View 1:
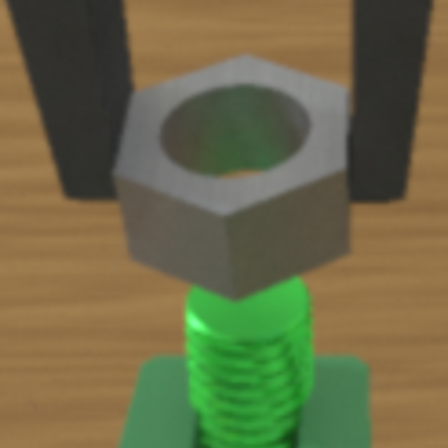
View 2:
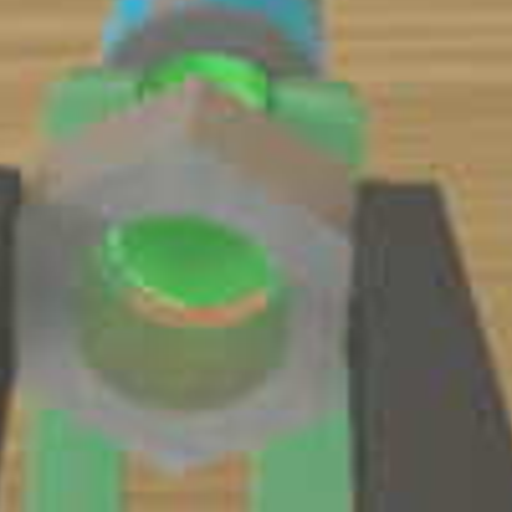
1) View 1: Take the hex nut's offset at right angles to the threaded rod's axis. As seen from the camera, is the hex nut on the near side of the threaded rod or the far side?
far

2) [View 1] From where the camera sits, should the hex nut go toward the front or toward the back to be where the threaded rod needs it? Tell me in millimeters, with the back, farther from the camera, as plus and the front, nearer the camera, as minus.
-2 mm

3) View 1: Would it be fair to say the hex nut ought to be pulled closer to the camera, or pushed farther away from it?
pulled

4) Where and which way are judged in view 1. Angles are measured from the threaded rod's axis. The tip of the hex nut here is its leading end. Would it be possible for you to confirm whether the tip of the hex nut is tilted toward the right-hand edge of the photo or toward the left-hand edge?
It is tilted toward the right-hand edge.

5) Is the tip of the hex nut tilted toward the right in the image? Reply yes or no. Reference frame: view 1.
yes

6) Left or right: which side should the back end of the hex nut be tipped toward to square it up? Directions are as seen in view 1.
Right

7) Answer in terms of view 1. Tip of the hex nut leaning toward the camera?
No
